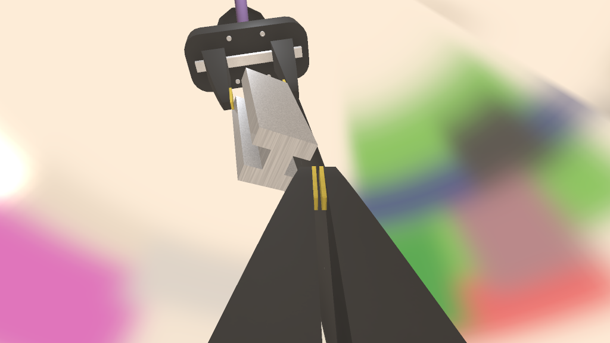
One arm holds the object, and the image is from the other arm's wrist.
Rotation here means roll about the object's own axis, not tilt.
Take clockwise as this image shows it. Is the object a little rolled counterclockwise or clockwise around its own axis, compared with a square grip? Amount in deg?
29° clockwise
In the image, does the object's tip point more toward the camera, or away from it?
toward
